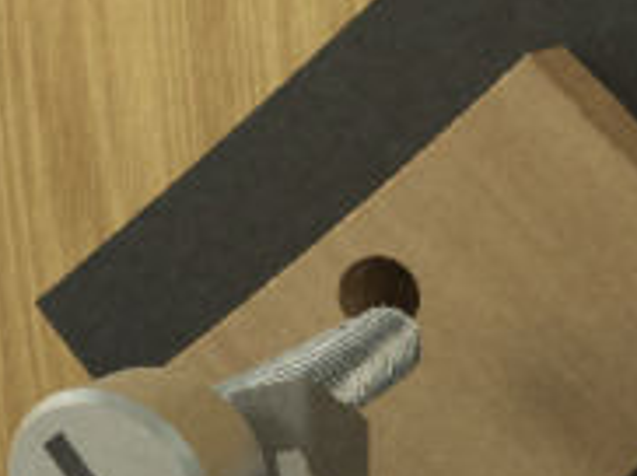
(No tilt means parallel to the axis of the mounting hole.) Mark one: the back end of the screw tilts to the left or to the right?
left
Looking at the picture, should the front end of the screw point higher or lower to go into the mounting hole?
higher
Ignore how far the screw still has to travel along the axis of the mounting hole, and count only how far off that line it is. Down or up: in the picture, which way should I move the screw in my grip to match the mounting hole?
up
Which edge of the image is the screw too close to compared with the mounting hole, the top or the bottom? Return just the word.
bottom
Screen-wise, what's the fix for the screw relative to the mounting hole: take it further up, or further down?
Take it further up on the screen.
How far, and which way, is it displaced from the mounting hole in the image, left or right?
4.4 mm right
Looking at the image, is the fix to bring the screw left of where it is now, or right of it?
The fix is to bring it left.
